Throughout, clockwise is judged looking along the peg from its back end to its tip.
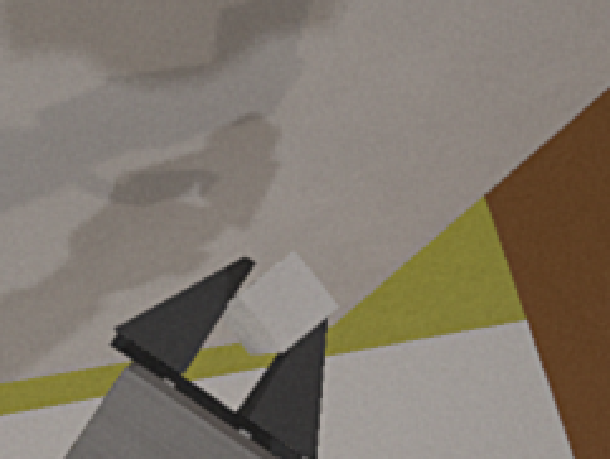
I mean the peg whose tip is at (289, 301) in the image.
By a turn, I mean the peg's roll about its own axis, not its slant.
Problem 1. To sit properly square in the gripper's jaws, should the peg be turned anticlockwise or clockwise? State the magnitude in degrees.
17° clockwise

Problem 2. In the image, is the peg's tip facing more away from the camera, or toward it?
Toward
